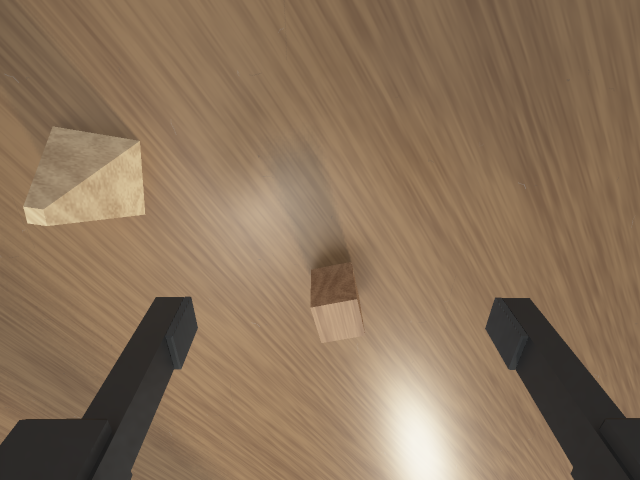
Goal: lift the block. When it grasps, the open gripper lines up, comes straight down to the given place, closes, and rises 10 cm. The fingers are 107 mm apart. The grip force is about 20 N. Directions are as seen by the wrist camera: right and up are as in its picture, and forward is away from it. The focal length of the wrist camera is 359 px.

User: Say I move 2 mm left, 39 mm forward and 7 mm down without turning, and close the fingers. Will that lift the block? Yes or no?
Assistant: No

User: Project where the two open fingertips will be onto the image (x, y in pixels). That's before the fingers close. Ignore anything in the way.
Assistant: (220, 311) and (447, 312)

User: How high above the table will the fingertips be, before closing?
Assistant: 34 mm

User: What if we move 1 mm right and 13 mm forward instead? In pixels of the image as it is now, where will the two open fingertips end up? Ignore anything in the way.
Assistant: (210, 305) and (477, 306)

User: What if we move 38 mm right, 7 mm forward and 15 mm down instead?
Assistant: (301, 349) and (580, 349)

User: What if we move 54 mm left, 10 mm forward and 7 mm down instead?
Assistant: (65, 325) and (339, 326)
